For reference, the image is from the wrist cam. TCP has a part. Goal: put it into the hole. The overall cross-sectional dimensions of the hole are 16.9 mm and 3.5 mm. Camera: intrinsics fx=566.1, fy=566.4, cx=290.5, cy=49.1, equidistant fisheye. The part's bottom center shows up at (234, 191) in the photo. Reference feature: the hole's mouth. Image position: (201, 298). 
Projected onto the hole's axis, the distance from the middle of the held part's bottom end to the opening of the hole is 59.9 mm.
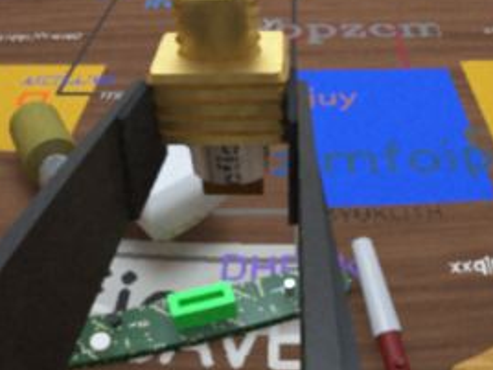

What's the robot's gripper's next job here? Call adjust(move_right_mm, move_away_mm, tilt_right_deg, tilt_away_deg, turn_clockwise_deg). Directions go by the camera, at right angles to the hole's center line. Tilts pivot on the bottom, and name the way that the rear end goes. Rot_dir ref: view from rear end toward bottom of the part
adjust(-15.8, 9.1, 0, 0, -19)

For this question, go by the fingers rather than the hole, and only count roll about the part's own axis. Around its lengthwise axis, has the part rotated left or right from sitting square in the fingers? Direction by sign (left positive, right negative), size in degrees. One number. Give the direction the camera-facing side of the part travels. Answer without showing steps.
0.0
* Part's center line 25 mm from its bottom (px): (225, 119)
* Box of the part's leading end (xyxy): [205, 187, 262, 195]
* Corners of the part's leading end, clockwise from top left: (206, 187), (262, 187), (262, 195), (205, 195)
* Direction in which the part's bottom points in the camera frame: [0.02, 0.86, 0.51]
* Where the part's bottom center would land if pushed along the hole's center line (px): (249, 311)
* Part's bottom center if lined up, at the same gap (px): (174, 177)
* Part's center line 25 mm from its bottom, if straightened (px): (225, 119)
